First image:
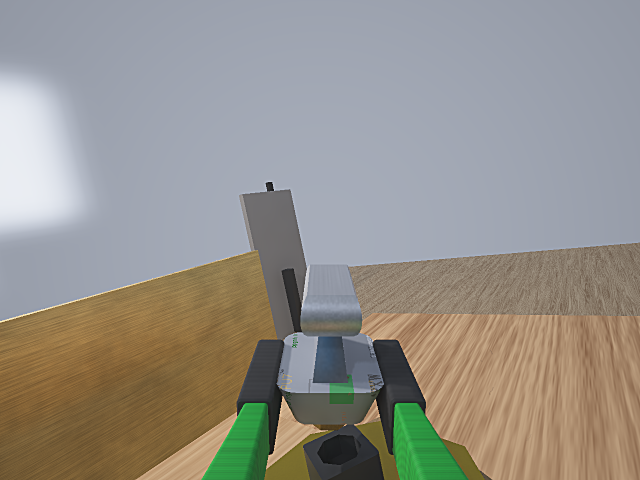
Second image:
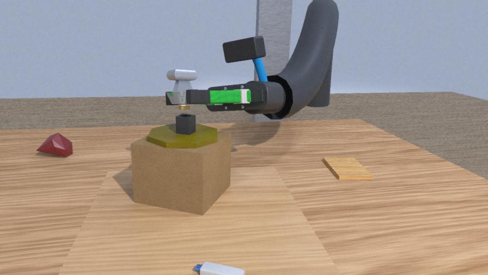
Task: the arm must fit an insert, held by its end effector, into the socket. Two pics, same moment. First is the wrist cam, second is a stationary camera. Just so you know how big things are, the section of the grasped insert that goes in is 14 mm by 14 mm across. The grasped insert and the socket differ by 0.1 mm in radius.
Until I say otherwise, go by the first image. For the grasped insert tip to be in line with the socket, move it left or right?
Right
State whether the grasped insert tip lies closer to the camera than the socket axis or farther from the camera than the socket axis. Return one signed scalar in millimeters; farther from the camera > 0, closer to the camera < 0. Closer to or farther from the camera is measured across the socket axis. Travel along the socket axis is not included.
4.3
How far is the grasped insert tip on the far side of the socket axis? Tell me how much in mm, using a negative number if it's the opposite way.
4.3
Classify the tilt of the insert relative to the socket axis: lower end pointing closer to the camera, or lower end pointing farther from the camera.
Farther
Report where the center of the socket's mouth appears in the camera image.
(339, 448)
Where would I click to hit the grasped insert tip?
(328, 416)
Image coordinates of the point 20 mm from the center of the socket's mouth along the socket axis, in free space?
(327, 393)
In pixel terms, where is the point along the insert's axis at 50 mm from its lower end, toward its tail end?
(329, 279)
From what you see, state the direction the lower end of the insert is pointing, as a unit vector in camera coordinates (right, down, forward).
[0.00, 0.98, 0.20]
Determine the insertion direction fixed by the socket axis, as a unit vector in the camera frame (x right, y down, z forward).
[0.20, 0.98, 0.08]
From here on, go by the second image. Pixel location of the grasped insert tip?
(184, 109)
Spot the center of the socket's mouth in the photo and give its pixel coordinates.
(185, 115)
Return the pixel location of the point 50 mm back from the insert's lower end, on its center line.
(182, 71)
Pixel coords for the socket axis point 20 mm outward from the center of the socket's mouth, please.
(185, 100)
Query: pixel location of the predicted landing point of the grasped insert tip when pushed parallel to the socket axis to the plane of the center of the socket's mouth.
(184, 116)
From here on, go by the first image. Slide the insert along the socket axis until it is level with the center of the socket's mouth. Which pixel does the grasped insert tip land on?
(334, 441)
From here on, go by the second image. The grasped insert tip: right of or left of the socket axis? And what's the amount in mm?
Left, 2.1 mm
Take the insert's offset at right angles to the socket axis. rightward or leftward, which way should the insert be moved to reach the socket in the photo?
rightward
